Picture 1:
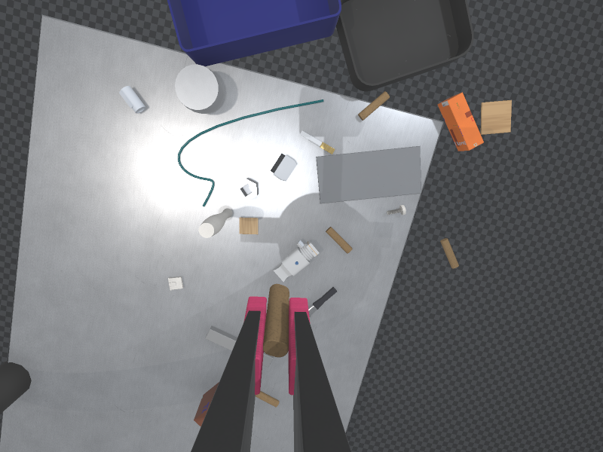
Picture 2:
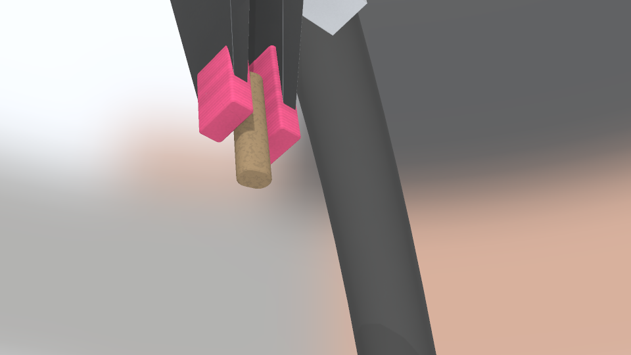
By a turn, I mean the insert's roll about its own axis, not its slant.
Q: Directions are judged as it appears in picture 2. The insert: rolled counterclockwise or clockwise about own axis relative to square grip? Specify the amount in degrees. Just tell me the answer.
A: counterclockwise, 18°
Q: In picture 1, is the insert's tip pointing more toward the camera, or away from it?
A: away
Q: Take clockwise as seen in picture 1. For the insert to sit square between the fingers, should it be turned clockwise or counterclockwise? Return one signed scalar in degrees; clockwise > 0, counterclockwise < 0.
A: -18
